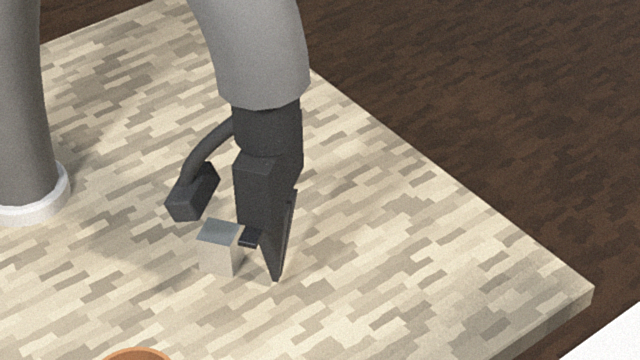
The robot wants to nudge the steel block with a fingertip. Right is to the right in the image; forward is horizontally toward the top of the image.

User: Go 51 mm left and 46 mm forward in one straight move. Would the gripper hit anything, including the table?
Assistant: Yes.
